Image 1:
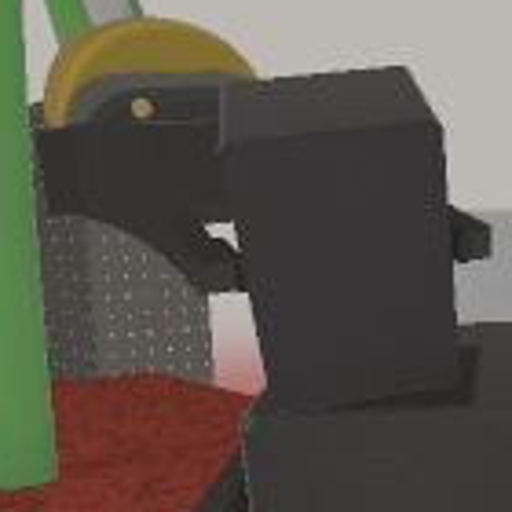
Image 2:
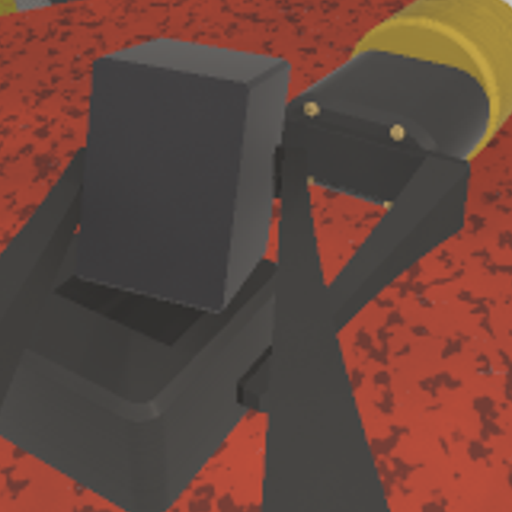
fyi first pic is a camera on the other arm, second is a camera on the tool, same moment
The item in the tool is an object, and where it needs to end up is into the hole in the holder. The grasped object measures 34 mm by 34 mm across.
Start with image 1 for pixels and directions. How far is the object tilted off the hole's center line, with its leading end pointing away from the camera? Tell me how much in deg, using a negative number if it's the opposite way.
13

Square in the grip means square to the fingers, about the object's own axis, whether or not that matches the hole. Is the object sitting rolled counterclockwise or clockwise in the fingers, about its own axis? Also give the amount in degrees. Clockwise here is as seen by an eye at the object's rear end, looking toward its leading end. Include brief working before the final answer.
Across its leading end, its midline runs from [276, 366] to [438, 341]
Square in the fingers, that would run from [279, 376] to [432, 332]
So it's rolled about 14° clockwise
Answer: Clockwise, 14°

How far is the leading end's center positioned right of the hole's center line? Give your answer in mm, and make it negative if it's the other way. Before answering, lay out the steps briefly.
Leading end at [358, 353], hole at [390, 374]
Gap along the axis ≈ 4.7 mm
Pushed straight in, it lands at [360, 376]
Its miss has a component of 29.3 px left
Scale that way ≈ 5.11 px/mm
Offset = 29.3 / 5.11 = 5.7 mm
Answer: -5.7

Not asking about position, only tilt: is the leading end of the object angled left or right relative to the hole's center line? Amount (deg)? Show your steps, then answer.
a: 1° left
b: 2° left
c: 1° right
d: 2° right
Leading end at [358, 353]
50 mm back along its center line: [323, 100]
If it were straight, that would be at [333, 87]
The difference has a component of 10.0 px left
At about 5.91 px/mm, that's 10.0 / 5.91 = 1.7 mm
Its rear end leans asin(1.7 / 50) = 2° that way, so its leading end points right
Answer: d

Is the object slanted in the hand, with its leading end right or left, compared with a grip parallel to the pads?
Right

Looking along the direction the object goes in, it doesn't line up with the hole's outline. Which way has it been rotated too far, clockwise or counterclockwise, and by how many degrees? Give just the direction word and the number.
counterclockwise 15
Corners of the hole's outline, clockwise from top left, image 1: [321, 349], [480, 344], [472, 405], [282, 410]
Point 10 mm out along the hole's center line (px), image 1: [386, 326]
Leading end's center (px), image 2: [176, 267]
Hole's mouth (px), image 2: [157, 276]
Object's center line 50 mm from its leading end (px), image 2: [199, 58]
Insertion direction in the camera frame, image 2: [-0.02, 0.92, 0.39]
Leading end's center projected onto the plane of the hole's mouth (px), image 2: [177, 283]
